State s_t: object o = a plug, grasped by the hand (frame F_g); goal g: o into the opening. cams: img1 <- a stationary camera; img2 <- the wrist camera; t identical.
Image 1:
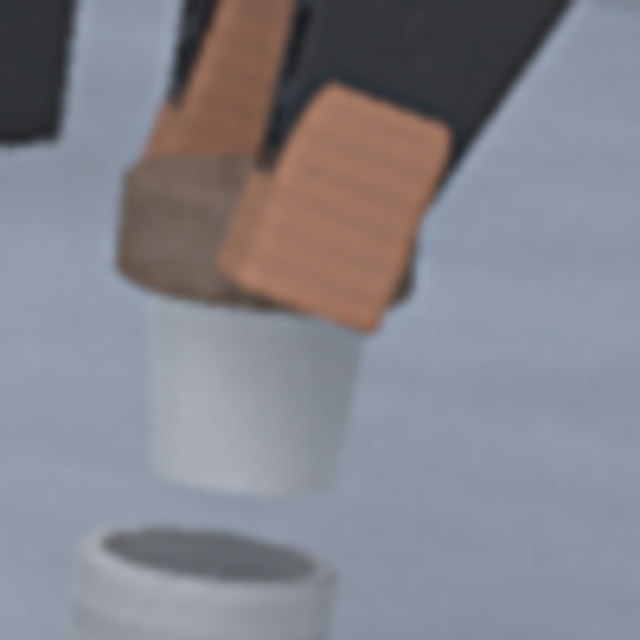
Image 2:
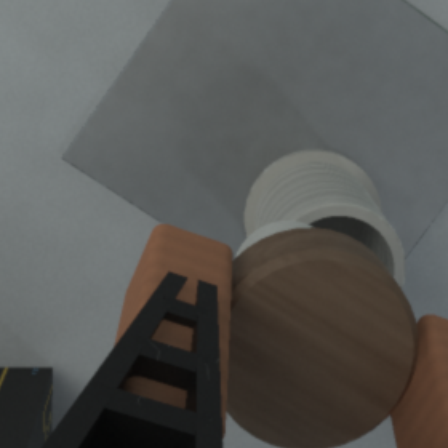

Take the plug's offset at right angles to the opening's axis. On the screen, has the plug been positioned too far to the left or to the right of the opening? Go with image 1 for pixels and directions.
It has been positioned too far to the right.
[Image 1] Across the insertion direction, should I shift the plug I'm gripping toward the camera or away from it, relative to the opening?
I should shift it away from the camera.
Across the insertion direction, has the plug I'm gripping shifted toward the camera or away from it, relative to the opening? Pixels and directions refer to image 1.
It has shifted toward the camera.
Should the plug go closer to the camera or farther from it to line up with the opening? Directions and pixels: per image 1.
Farther
